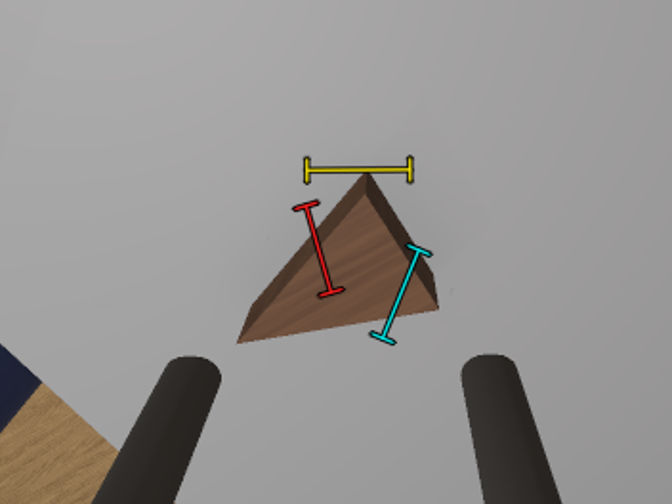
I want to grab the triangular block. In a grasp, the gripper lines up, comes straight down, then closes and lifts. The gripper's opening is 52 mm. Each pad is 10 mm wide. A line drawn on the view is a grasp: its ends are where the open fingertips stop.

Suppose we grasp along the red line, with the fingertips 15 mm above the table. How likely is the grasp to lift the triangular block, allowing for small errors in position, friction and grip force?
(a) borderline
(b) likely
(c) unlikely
c
